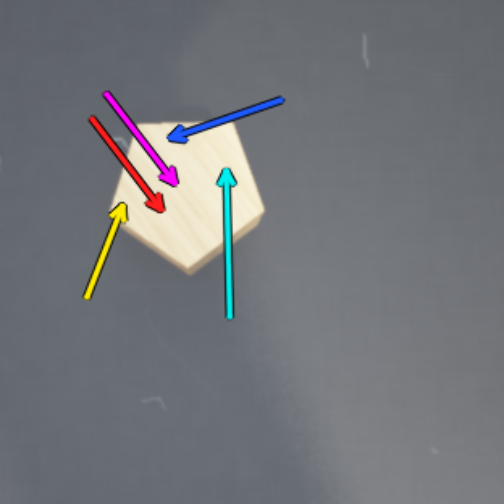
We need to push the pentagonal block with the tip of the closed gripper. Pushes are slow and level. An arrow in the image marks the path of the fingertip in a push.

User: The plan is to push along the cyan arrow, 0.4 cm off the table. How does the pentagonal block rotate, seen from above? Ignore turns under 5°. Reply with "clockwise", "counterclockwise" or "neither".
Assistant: counterclockwise
